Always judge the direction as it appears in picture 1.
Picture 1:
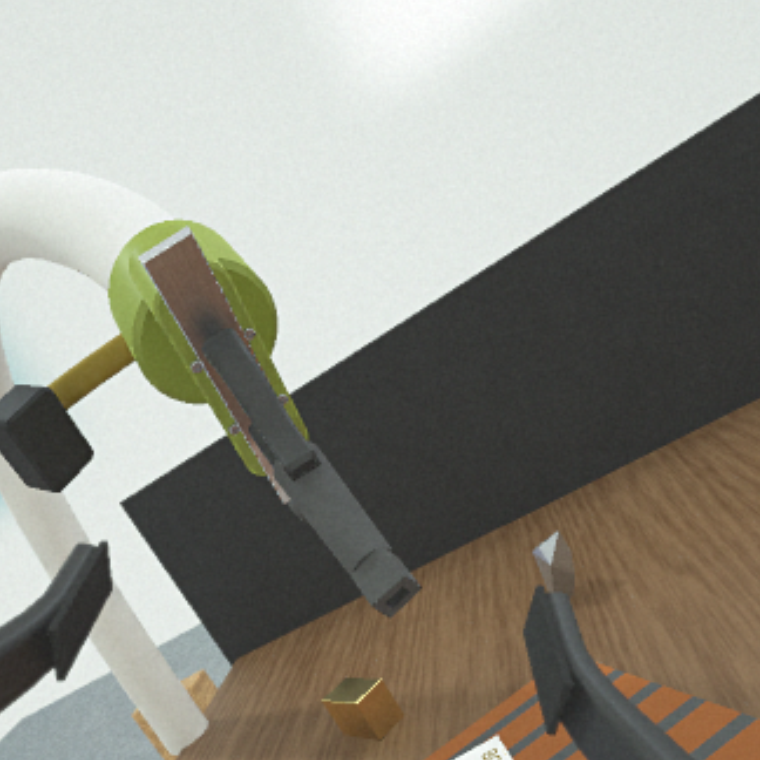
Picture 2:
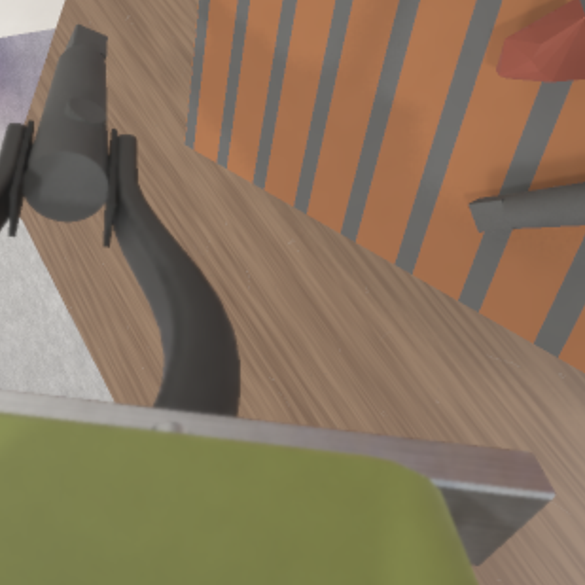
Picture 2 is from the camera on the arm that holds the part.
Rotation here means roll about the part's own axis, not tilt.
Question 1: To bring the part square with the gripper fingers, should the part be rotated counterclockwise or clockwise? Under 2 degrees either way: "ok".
Clockwise
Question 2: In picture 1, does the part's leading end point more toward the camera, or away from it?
Toward
